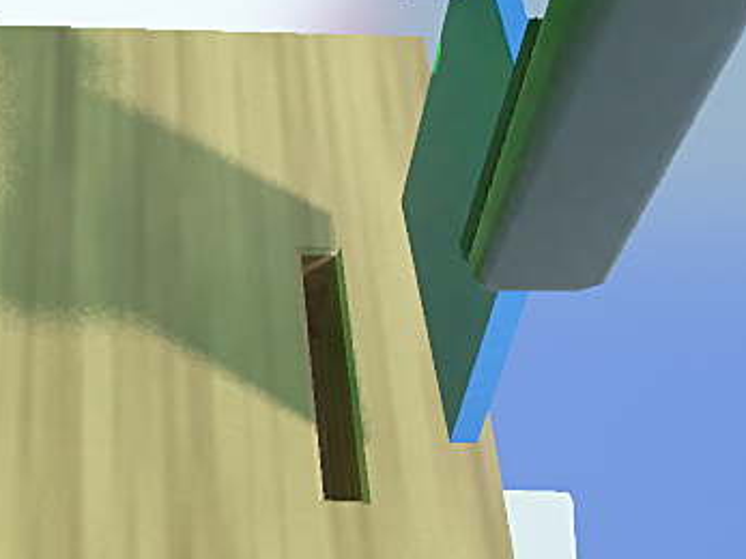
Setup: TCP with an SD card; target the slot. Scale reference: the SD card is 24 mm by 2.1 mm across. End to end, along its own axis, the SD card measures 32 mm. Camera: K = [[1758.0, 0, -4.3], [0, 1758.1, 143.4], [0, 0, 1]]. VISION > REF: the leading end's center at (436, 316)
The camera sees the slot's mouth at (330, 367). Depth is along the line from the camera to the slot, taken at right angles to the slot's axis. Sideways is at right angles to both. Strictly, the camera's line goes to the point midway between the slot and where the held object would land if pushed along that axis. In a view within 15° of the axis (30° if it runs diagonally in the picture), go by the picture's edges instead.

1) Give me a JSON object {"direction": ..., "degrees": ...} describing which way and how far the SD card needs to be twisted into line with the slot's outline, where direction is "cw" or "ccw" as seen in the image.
{"direction": "cw", "degrees": 2}
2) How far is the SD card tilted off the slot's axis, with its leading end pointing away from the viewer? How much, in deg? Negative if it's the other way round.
0
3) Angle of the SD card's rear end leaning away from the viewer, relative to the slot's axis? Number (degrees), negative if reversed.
0
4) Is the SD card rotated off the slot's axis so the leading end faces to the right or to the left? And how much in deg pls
1 deg right
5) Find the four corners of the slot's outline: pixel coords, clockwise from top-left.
(301, 250), (336, 251), (363, 498), (324, 496)
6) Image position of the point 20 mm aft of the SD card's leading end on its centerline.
(483, 150)
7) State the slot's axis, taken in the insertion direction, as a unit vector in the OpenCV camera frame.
[0.00, 0.67, 0.74]
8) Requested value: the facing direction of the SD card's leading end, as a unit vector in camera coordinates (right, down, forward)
[0.01, 0.67, 0.74]
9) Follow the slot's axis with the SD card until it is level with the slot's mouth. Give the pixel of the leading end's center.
(420, 370)
